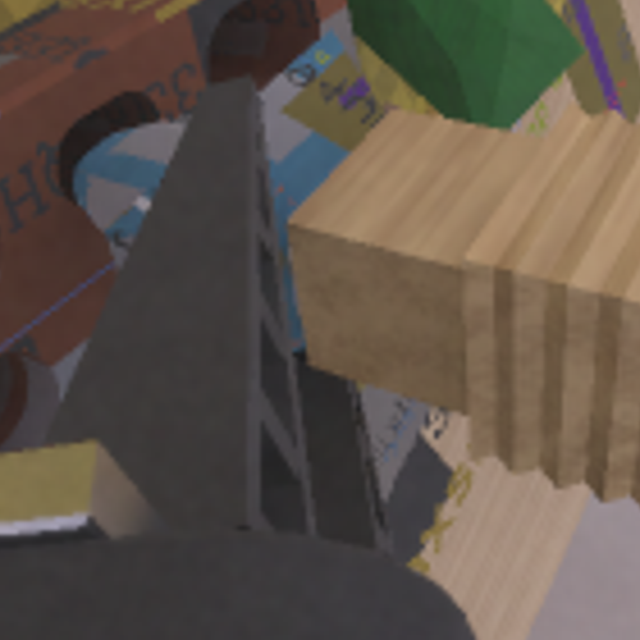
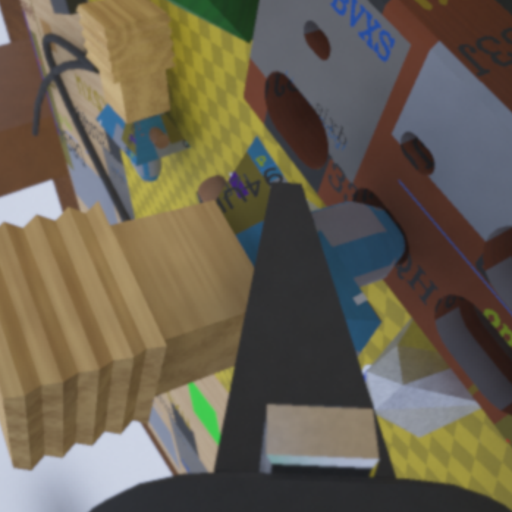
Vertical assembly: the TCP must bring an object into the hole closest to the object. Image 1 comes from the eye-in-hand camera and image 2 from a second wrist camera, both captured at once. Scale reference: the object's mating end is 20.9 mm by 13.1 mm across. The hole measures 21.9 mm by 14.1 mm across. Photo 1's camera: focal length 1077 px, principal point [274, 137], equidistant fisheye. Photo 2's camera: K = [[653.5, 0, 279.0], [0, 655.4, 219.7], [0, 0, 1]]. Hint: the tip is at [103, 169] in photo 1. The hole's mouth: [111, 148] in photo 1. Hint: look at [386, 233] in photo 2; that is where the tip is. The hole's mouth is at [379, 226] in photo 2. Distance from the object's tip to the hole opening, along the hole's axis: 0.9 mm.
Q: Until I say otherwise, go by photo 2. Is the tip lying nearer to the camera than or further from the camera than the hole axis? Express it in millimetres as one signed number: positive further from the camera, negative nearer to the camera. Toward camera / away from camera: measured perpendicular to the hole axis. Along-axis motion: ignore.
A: -2.8
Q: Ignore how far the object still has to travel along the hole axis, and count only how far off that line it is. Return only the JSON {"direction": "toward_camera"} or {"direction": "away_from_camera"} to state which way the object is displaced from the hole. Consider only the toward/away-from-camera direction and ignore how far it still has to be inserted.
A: {"direction": "toward_camera"}
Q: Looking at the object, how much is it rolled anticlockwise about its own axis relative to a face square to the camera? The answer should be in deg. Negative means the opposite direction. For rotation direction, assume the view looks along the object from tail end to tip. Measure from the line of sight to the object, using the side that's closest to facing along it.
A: +29
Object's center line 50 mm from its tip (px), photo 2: [199, 291]
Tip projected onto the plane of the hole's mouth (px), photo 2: [389, 231]
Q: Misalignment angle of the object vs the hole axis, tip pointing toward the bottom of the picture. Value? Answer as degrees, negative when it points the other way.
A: +7
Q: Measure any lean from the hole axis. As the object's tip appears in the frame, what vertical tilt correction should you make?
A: Tip tilted up
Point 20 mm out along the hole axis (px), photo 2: [314, 257]
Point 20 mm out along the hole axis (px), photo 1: [207, 167]
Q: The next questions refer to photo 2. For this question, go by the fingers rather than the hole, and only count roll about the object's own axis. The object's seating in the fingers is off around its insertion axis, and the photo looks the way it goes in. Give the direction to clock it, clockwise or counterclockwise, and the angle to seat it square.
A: counterclockwise, 12°
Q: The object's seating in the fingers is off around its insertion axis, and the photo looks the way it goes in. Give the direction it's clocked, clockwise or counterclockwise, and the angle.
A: clockwise, 12°
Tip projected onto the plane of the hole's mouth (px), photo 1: [99, 168]
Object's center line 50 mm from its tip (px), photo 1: [404, 248]
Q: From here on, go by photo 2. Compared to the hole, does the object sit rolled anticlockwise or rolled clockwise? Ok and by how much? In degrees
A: Anticlockwise, 3°
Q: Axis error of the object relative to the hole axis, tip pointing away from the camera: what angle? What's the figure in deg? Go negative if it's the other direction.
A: +4
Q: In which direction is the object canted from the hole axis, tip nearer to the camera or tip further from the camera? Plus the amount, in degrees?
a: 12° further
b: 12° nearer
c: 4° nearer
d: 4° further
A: d
